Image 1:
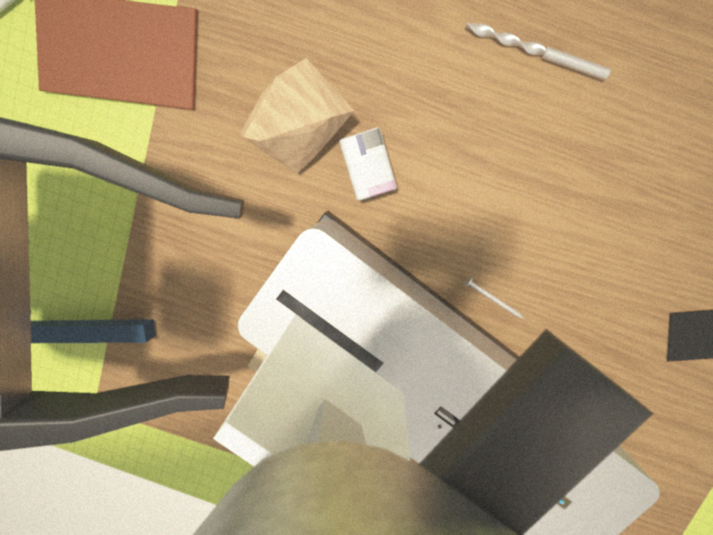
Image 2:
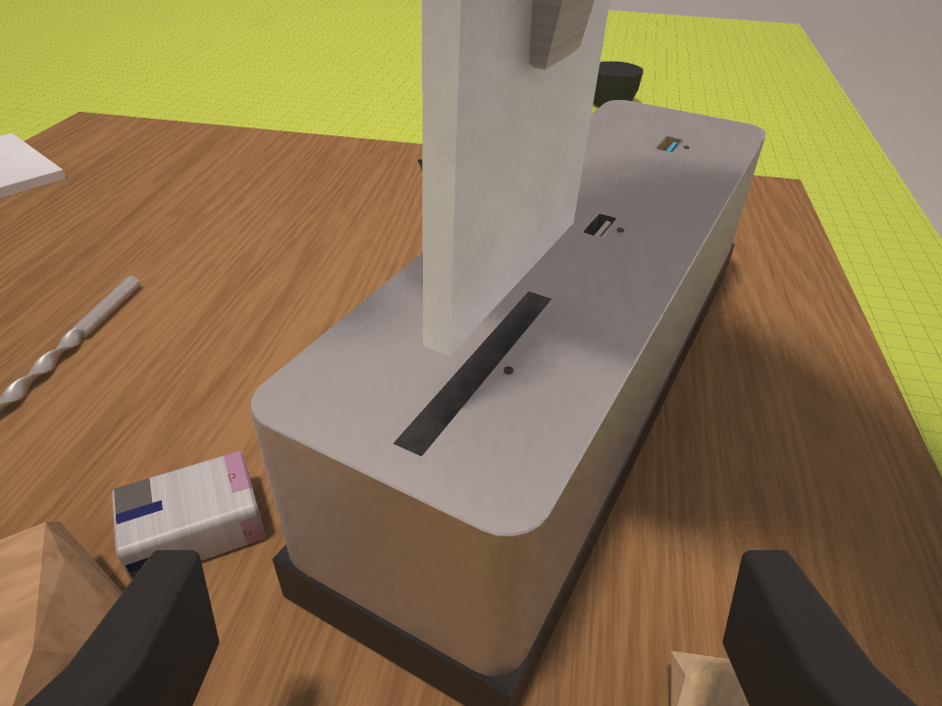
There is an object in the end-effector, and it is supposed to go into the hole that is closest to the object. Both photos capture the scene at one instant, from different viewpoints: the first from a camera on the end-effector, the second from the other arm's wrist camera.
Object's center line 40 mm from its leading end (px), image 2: (528, 68)
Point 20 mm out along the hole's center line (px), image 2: (486, 278)
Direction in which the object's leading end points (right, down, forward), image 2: [-0.05, 0.76, 0.65]
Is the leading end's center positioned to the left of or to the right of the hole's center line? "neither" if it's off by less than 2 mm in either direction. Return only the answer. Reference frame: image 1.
Right
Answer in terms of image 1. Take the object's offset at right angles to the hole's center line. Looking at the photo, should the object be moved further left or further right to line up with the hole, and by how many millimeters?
Further left, 9.4 mm
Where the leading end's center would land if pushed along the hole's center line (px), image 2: (504, 334)
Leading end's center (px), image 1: (346, 358)
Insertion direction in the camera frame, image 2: [-0.02, 0.77, 0.64]
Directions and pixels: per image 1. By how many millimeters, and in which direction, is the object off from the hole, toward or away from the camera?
3.8 mm away from the camera
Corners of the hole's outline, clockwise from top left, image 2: (528, 291), (552, 298), (421, 456), (392, 443)
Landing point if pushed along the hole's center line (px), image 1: (348, 344)
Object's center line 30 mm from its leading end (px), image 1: (338, 400)
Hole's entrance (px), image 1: (330, 331)
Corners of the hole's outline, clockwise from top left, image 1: (282, 288), (384, 363), (375, 372), (275, 299)
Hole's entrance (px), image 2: (483, 361)
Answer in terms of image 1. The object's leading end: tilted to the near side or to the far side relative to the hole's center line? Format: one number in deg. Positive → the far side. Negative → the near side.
-1
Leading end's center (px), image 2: (508, 276)
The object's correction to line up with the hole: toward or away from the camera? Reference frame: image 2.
Toward
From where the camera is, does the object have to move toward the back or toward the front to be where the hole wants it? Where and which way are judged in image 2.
front
